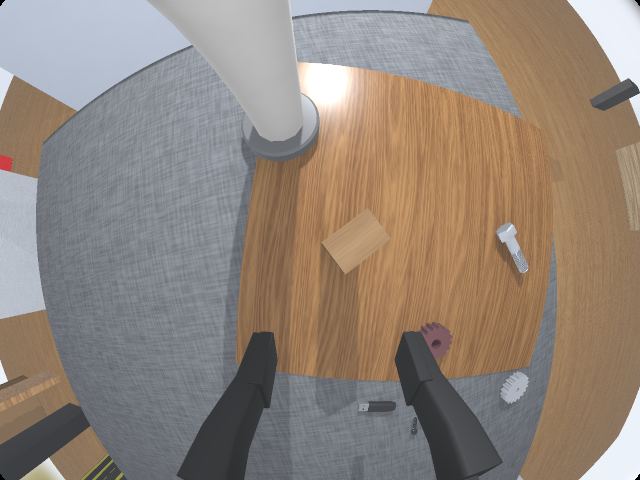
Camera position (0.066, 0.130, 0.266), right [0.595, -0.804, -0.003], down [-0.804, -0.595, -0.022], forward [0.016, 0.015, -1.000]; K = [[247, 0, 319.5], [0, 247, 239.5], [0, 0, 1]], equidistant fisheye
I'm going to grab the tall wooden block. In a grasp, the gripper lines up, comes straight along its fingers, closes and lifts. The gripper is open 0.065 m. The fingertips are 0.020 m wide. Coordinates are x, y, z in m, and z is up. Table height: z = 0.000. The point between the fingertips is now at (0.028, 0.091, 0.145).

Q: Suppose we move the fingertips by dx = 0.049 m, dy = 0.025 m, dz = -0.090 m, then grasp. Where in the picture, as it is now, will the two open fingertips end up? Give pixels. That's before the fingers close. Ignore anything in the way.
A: (303, 244) and (379, 246)

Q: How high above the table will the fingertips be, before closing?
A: 0.056 m

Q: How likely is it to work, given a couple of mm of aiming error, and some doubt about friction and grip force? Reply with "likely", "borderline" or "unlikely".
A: likely

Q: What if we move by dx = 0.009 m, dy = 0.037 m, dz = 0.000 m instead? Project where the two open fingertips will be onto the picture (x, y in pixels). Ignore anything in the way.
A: (228, 292) and (354, 296)

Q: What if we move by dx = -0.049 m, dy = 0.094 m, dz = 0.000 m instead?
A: (122, 300) and (204, 313)
